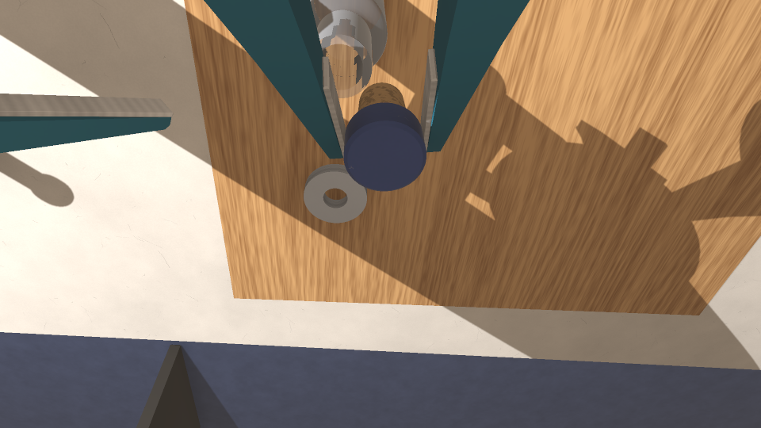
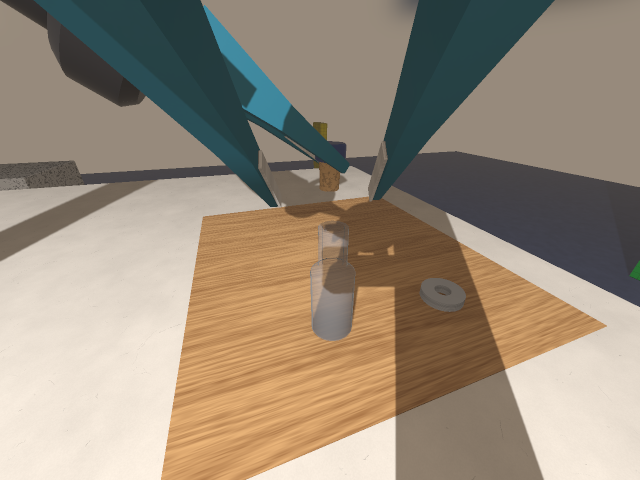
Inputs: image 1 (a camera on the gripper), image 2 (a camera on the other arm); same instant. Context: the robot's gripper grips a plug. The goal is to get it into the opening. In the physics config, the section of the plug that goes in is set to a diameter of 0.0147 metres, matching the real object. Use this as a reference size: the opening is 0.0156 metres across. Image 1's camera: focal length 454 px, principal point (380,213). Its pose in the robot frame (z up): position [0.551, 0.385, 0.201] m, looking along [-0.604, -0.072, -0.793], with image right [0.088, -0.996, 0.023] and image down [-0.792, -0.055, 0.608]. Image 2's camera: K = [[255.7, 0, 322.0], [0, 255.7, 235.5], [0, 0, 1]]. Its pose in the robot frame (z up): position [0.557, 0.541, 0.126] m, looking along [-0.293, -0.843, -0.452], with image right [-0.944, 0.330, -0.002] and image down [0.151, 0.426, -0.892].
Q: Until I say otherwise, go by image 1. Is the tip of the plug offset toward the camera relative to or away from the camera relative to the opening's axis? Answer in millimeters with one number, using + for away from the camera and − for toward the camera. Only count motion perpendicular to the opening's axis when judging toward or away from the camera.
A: 1.9
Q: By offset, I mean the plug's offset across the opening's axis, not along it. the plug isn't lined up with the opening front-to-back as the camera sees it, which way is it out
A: back, away from the camera
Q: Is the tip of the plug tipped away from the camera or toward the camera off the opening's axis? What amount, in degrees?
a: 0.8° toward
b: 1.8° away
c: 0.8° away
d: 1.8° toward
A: d
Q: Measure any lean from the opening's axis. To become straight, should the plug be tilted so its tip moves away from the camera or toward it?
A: It should be tilted so its tip moves away from the camera.
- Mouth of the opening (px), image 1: (339,67)
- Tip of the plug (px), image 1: (381,104)
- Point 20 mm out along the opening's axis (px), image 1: (336,91)
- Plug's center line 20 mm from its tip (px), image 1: (383,137)
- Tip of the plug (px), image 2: (329,189)
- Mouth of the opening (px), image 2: (333,226)
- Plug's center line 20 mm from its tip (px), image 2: (330,159)
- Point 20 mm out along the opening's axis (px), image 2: (334,199)
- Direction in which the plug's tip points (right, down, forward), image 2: [-0.03, 0.90, 0.44]
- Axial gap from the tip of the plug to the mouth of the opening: 23.2 mm
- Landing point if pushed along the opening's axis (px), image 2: (328,219)
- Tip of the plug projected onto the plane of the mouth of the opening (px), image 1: (379,75)
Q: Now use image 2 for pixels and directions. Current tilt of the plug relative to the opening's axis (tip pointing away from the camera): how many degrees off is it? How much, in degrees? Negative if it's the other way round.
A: -1.0
